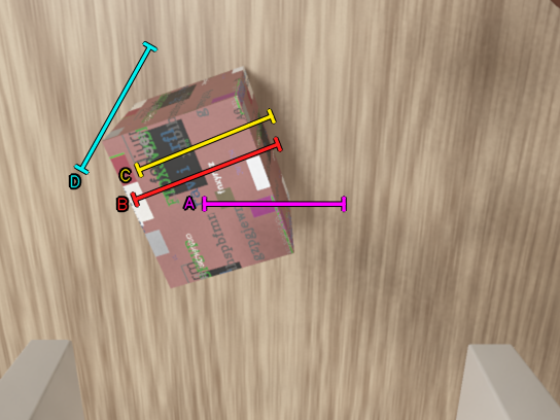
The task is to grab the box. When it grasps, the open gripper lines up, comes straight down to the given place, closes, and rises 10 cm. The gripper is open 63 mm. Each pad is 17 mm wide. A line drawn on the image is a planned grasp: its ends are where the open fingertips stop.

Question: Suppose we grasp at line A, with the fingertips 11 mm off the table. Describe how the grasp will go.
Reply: A finger hits the box on the way in.
